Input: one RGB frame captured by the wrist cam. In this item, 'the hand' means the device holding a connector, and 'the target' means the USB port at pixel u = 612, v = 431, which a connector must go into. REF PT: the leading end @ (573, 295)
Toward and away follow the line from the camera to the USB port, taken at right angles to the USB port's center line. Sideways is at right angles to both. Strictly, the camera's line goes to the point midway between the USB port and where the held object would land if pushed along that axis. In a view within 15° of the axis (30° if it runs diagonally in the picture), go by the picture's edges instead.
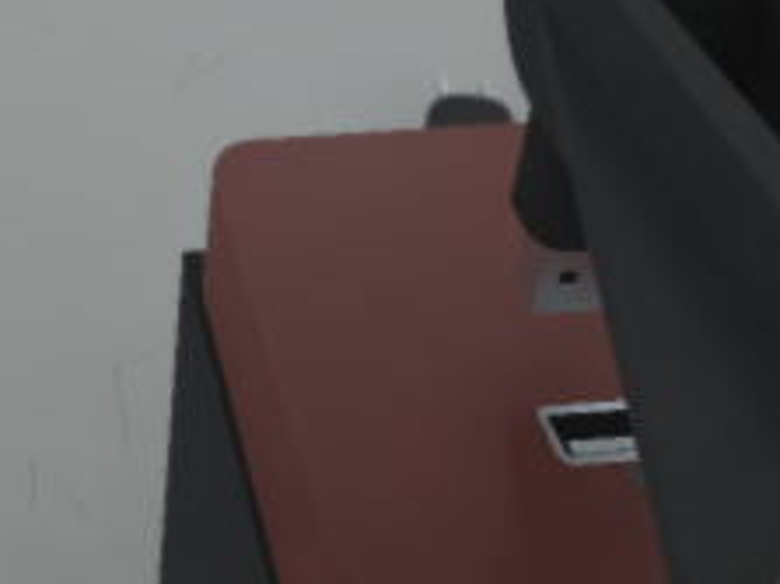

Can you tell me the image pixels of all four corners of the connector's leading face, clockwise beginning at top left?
(511, 281), (616, 276), (636, 310), (528, 315)
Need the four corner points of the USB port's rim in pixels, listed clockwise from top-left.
(545, 415), (654, 406), (679, 447), (567, 456)
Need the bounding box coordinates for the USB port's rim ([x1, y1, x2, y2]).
[545, 406, 679, 456]
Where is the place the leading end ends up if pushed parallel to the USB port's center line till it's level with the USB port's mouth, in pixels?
(559, 343)
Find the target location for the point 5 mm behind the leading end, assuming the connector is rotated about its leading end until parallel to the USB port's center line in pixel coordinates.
(582, 263)
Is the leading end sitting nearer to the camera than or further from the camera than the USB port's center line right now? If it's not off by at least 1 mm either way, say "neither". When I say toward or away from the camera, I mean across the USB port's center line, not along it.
Further
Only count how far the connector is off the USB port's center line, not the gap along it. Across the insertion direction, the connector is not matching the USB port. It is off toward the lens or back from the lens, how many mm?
Back from the lens, 8.2 mm.
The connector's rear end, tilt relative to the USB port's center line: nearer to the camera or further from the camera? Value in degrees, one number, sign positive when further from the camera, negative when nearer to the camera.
-1
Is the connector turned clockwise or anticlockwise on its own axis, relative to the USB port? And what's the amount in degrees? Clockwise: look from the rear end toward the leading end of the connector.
Clockwise, 3°
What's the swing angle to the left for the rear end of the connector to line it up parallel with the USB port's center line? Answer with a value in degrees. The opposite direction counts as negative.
0
